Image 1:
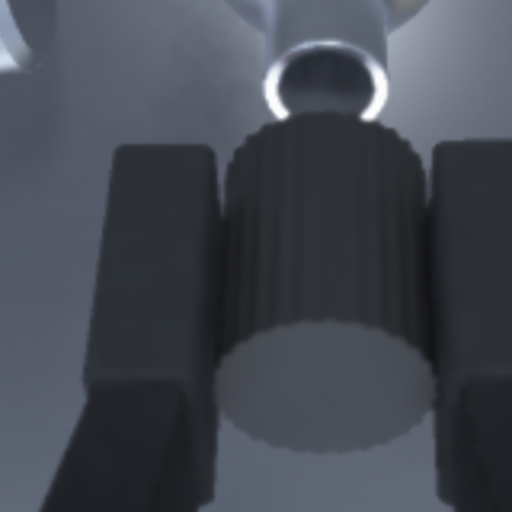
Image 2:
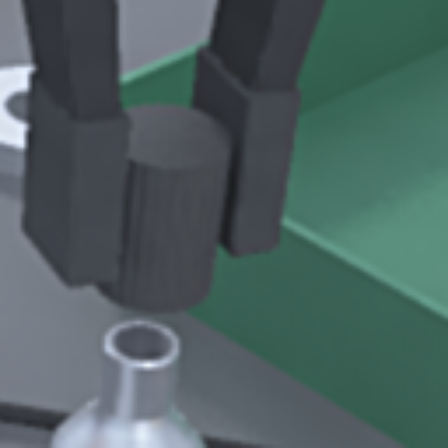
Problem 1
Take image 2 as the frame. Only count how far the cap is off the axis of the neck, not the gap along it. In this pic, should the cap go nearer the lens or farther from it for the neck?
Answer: Farther
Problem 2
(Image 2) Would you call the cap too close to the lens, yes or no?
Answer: Yes
